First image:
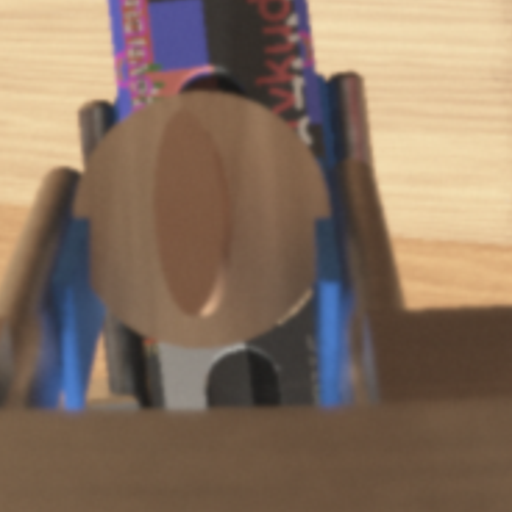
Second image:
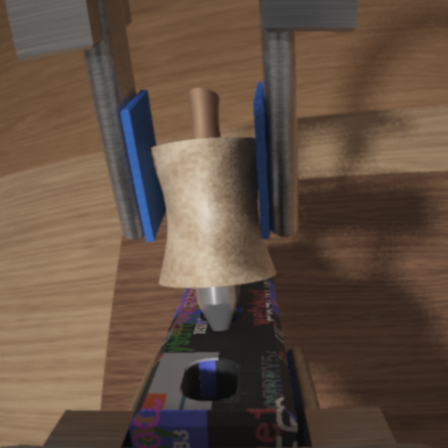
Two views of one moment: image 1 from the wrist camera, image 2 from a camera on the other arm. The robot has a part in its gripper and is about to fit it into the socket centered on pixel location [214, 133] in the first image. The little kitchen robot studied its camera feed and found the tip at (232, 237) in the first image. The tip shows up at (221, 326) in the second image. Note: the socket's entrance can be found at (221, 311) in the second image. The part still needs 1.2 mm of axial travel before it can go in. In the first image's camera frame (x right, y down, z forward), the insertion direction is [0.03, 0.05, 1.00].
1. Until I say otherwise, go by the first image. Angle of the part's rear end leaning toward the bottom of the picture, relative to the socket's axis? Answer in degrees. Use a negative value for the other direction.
-6
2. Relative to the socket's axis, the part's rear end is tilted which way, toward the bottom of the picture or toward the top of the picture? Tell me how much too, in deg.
6° up
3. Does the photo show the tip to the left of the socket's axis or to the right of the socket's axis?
Right
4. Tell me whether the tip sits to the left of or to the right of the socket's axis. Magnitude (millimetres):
2.7 mm right
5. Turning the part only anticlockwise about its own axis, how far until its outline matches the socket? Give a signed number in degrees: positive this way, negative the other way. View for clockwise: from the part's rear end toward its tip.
3
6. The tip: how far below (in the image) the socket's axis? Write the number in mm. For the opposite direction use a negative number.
16.0
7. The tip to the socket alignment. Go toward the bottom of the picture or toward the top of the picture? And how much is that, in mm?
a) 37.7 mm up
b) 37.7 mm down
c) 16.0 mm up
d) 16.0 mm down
c
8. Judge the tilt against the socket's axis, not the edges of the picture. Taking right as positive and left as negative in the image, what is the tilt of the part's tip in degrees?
3°
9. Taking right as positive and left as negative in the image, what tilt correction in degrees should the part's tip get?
-3°
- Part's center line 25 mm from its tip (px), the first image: (216, 229)
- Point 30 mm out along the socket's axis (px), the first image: (206, 125)
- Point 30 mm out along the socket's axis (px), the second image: (217, 207)
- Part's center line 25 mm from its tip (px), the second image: (213, 229)
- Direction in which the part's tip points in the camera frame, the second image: [0.07, 0.97, 0.25]
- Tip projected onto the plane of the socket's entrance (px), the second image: (221, 331)
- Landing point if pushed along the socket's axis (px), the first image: (232, 237)
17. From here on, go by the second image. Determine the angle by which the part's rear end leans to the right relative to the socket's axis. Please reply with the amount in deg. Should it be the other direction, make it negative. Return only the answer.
-2
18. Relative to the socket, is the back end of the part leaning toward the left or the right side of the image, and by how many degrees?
Toward the left side, 2 degrees
